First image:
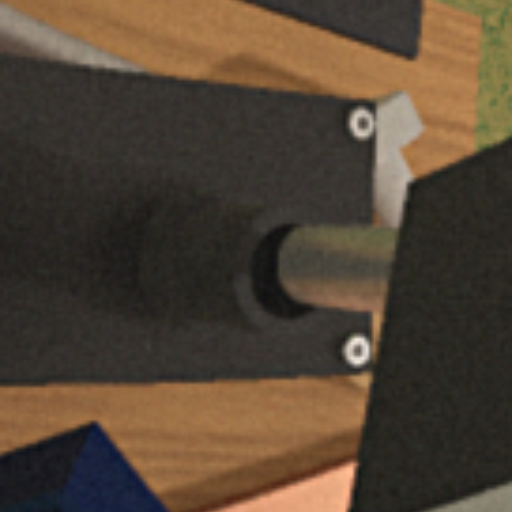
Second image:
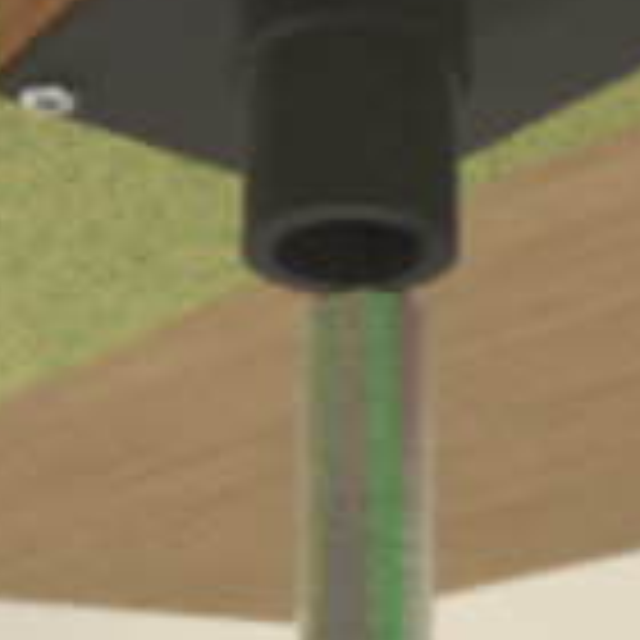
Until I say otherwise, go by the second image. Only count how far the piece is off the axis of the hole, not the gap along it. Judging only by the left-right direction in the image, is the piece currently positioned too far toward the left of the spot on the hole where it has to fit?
No
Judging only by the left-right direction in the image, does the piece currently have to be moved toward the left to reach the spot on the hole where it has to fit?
Yes
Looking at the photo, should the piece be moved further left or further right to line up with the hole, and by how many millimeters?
Further left, 1.6 mm
